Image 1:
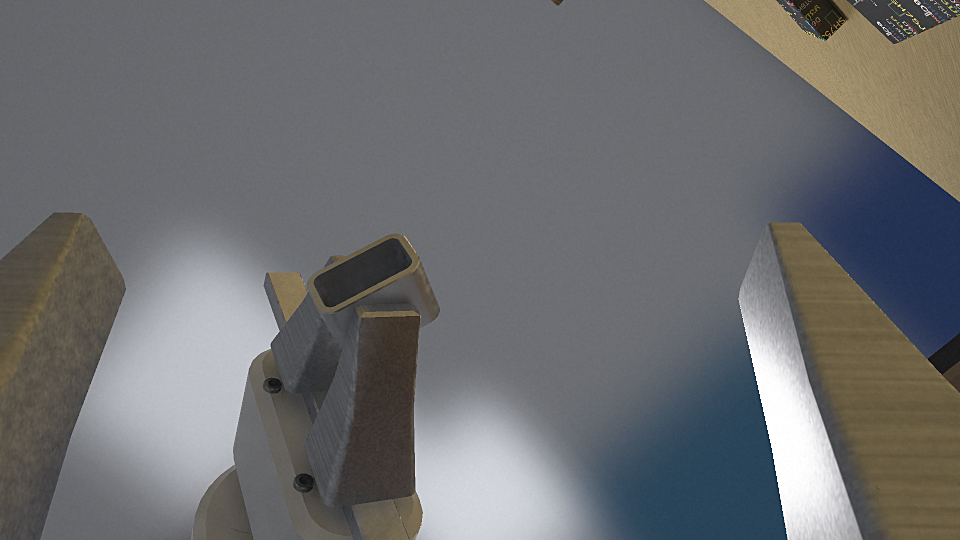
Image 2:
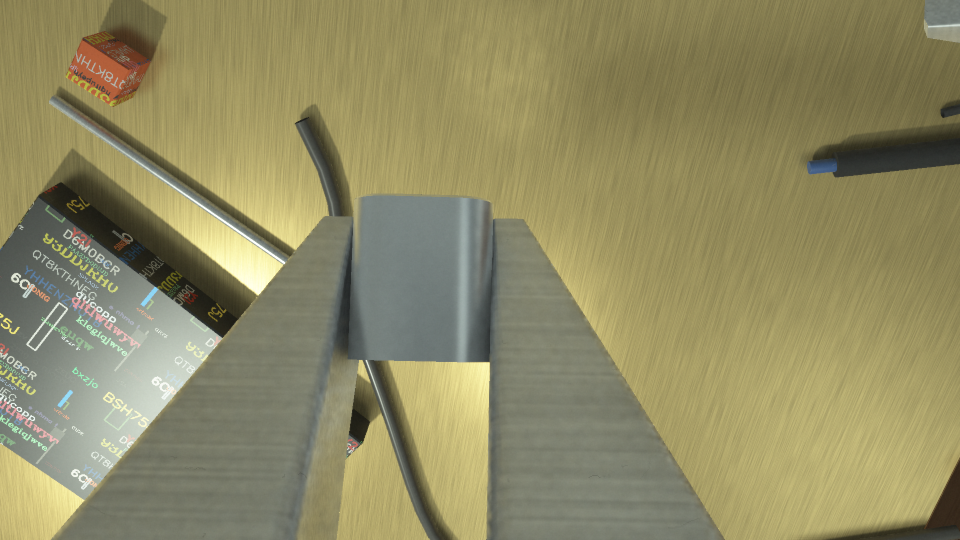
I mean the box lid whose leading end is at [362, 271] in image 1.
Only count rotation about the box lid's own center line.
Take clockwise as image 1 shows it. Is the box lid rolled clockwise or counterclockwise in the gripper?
counterclockwise
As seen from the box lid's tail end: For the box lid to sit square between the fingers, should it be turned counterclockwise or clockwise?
counterclockwise
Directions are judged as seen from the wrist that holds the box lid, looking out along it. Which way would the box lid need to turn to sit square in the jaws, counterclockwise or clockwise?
counterclockwise
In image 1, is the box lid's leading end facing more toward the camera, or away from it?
toward
